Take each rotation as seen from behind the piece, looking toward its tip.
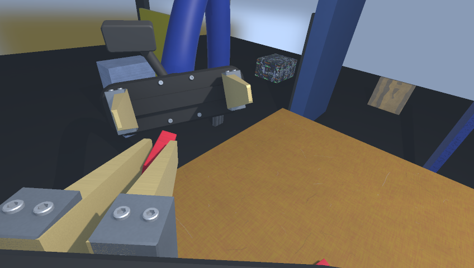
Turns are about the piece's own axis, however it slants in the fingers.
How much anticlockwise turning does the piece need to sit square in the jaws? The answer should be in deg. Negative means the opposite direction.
15
